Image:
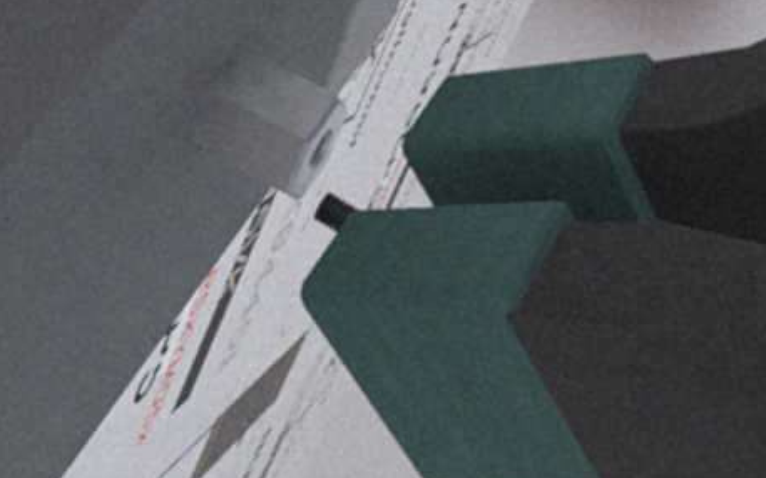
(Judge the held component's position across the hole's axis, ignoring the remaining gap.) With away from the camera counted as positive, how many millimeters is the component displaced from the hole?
5 mm
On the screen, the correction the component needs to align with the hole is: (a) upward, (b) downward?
(a) upward
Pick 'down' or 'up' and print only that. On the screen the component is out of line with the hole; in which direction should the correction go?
up
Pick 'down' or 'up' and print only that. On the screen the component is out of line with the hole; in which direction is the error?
down
